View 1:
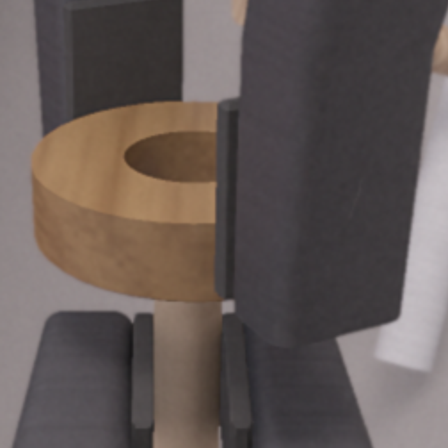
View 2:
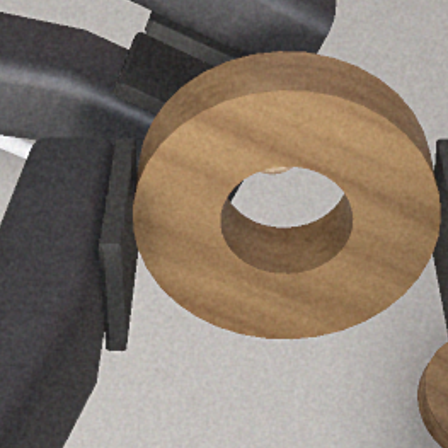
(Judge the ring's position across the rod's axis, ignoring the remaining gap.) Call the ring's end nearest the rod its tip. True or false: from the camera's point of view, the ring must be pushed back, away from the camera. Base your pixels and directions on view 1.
False

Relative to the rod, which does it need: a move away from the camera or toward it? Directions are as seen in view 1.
toward

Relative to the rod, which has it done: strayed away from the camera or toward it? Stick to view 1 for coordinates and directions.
away
